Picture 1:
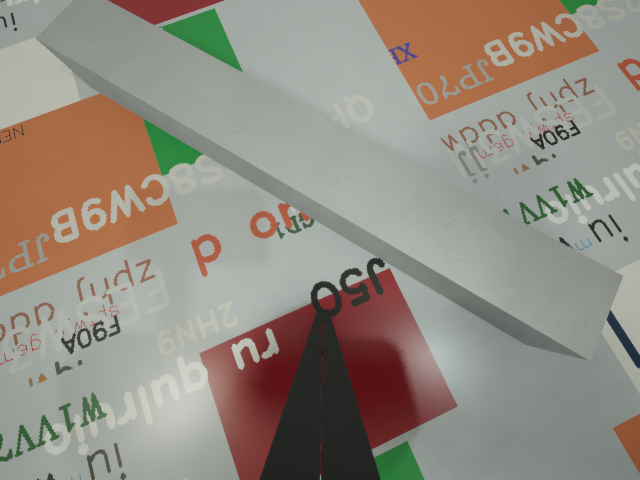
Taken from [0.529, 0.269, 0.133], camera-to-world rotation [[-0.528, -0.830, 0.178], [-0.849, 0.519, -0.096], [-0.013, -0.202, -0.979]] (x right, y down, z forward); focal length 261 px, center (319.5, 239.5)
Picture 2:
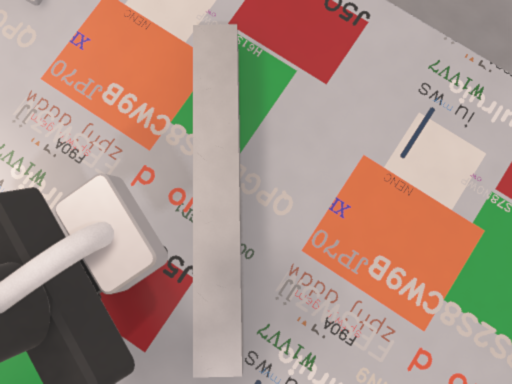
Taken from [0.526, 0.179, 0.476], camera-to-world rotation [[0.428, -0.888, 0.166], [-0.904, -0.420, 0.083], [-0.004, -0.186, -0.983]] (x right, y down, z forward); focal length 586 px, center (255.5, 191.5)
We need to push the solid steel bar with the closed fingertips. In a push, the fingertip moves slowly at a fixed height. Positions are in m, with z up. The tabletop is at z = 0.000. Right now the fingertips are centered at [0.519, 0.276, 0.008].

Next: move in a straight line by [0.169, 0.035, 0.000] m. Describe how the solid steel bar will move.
It slides along with almost no turn.
